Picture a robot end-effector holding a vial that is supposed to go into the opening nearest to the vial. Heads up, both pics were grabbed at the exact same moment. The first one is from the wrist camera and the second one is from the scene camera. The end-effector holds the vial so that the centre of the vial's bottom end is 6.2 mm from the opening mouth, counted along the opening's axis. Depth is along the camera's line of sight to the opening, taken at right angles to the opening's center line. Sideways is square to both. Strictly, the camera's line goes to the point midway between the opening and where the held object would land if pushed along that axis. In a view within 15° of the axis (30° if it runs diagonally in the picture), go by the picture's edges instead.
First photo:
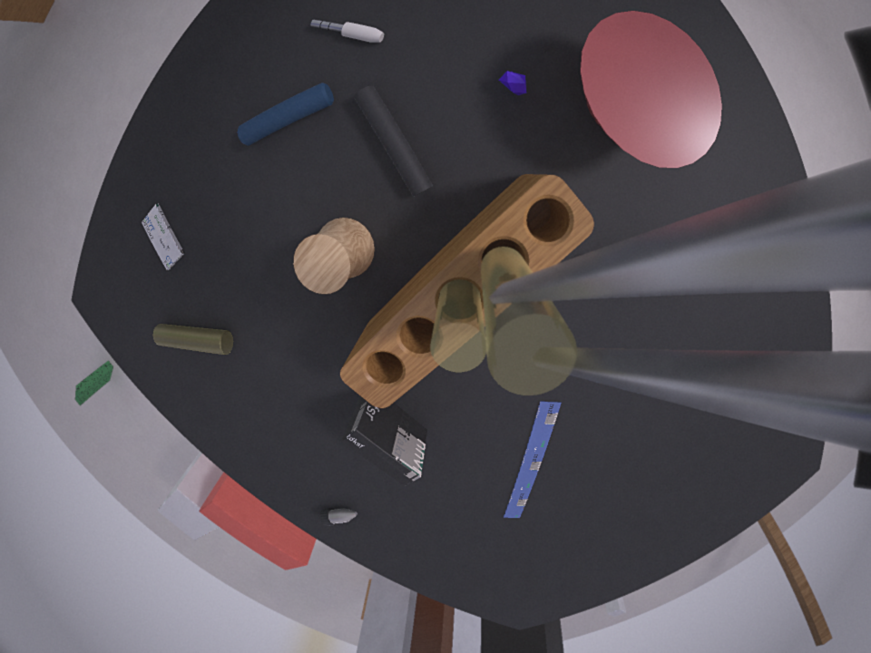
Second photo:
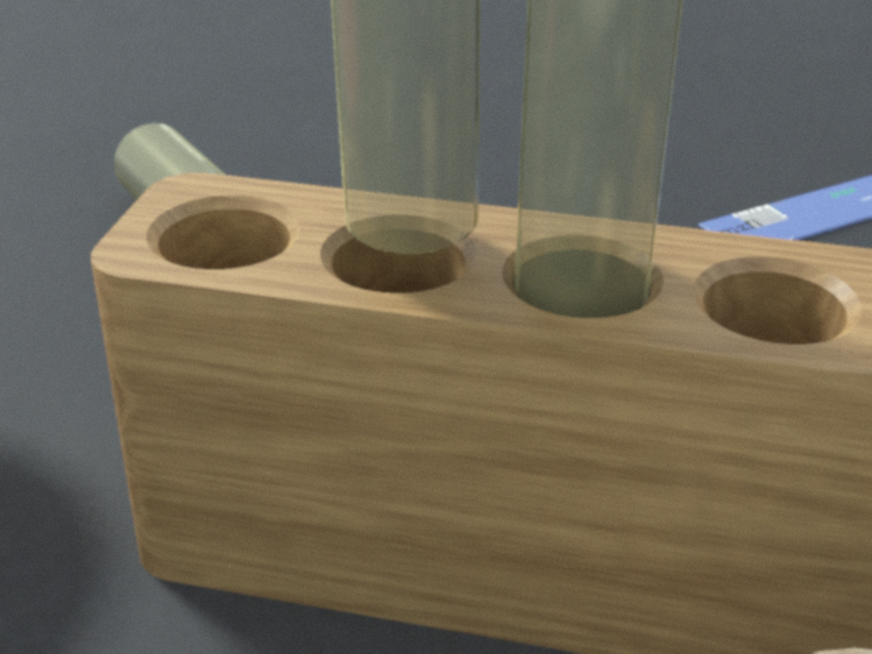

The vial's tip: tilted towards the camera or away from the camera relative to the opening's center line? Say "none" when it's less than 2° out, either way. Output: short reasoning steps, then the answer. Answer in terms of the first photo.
Tip at (503,268)
50 mm back along its center line: (512,296)
If it were straight, that would be at (516,301)
The difference has a component of 6.1 px towards the camera
At about 2.29 px/mm, that's 6.1 / 2.29 = 2.7 mm
Its back end leans asin(2.7 / 50) = 3° that way, so its tip points away from the camera
Answer: Away
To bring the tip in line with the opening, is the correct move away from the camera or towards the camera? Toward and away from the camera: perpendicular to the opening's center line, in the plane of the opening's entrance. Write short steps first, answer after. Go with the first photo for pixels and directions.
The first photo: tip at (503,268), opening at (503,261)
The second photo: tip at (412,221), opening at (398,252)
Let g be the gap along the axis, d the offset away from the first photo's camera, and s the offset to the right in the first photo
s ≈ -1.9 mm
In the first photo it looks 3.3 mm out along the axis: 0.27 g + 0.96 d + 0.02 s = 3.3
In the second photo it looks 5.5 mm out along the axis: 0.86 g + 0.42 d + 0.28 s = 5.5
Solving: g = 6.2 mm, d = 1.7 mm
Answer: Towards
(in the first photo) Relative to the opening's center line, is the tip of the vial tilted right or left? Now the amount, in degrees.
Right, 1°
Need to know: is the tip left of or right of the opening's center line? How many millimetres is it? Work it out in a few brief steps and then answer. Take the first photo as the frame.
Tip at (503,268), opening at (503,261)
Gap along the axis ≈ 6.2 mm
Pushed straight in, it lands at (501,265)
Its miss has a component of 3.4 px left
Scale that way ≈ 1.79 px/mm
Offset = 3.4 / 1.79 = 1.9 mm
Answer: Left, 1.9 mm
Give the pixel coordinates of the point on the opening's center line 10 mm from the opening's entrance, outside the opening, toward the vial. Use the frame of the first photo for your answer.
(505,266)
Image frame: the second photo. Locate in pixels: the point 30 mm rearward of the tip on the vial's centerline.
(407,69)
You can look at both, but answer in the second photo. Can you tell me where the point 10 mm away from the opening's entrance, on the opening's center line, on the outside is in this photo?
(397,203)
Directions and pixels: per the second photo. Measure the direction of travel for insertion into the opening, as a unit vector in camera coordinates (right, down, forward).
[-0.01, 0.83, 0.55]
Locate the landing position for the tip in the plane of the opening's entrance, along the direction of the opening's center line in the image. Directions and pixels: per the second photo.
(412,250)
